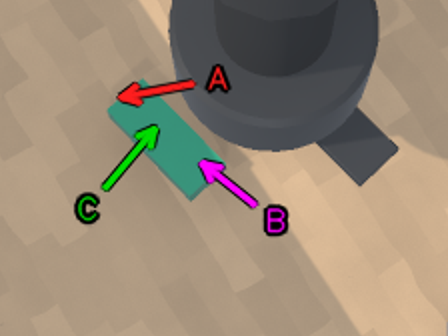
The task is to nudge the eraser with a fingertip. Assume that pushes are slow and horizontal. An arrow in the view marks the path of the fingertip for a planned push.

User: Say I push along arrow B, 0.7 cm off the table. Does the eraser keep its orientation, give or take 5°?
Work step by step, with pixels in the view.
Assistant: The push goes from (253, 204) to (203, 163).
In the view, it goes mostly left.
The center of mass is at (166, 139).
The push's line passes through the center of mass.
Pushing left, through the center of mass, slides it with almost no turn.
Answer: Yes
